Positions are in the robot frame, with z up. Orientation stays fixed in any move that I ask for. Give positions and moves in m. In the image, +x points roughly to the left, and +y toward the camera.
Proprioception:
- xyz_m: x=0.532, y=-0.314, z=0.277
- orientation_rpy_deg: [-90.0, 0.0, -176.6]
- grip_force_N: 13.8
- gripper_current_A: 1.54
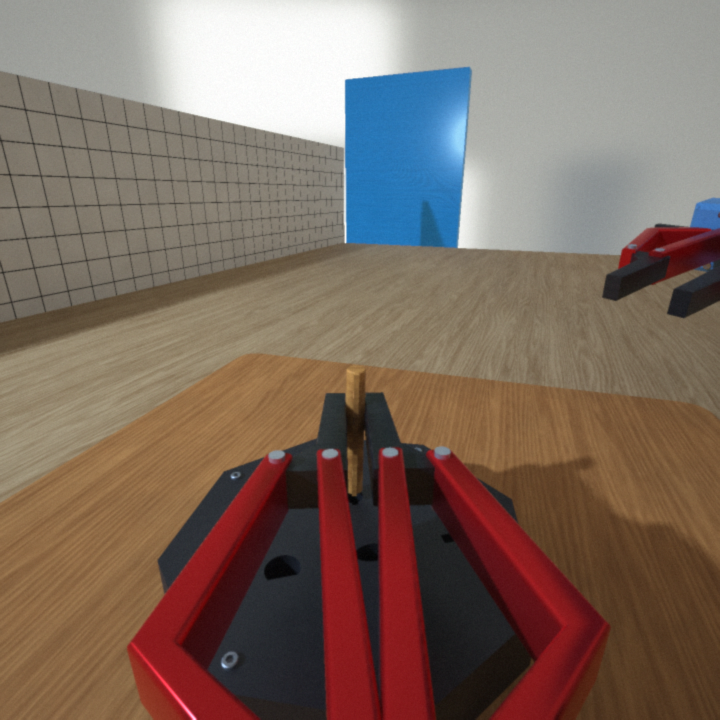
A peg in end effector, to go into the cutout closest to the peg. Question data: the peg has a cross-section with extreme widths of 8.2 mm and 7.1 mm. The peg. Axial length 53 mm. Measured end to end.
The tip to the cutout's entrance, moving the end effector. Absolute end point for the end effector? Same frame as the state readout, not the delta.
x=0.532, y=-0.313, z=0.274
